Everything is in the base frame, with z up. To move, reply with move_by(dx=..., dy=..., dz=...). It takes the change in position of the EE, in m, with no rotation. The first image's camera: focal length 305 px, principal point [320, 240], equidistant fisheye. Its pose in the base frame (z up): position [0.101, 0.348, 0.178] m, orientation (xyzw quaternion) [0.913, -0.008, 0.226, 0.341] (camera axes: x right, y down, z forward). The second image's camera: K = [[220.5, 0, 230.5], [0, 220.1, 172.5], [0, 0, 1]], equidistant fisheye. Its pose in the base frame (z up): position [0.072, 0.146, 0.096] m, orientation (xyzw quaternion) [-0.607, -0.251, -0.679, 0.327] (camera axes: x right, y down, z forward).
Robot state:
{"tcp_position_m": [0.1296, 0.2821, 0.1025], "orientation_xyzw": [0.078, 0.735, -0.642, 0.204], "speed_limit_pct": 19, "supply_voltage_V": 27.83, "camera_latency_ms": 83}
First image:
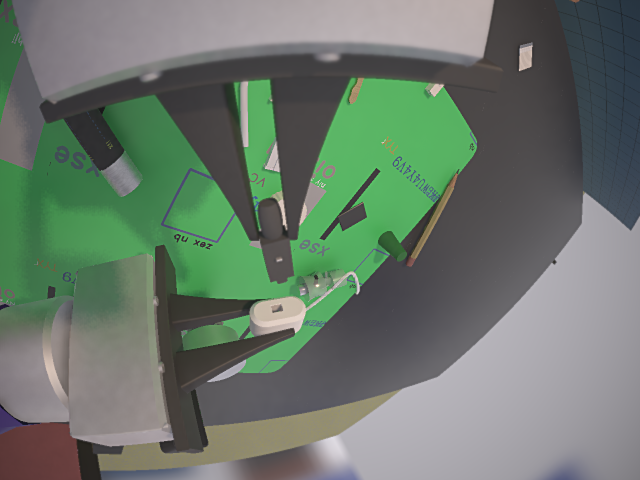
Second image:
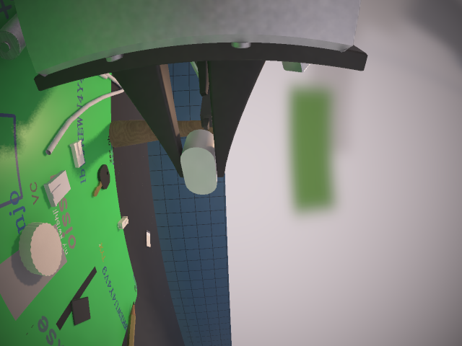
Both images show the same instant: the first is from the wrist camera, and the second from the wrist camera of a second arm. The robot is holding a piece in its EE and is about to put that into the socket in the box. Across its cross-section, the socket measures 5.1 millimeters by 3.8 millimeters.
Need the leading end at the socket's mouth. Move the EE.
move_by(dx=-0.0002, dy=-0.0219, dz=-0.0032)
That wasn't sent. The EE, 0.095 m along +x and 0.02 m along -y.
move_by(dx=0.0950, dy=-0.0200, dz=0.0000)
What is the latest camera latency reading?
83 ms
